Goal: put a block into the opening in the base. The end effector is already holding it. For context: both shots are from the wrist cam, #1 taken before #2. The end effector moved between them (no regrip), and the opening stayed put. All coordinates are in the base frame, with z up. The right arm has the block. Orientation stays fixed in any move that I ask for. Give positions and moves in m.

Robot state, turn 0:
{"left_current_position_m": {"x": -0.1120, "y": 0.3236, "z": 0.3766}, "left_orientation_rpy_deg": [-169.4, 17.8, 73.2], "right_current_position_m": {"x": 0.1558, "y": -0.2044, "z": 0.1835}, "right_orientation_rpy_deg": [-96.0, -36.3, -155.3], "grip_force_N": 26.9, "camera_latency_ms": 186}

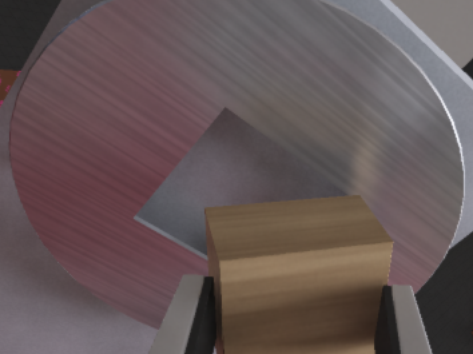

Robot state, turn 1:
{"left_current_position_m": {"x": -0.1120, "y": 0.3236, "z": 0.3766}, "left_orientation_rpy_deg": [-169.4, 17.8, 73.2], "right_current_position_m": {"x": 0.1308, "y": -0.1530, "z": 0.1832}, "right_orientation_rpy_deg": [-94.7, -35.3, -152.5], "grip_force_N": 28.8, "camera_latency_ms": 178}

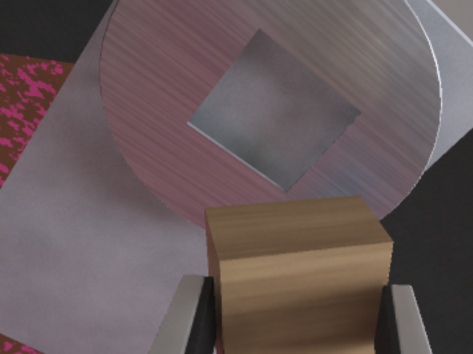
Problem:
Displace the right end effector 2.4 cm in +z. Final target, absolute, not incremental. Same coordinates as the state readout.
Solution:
{"x": 0.1308, "y": -0.1530, "z": 0.2072}
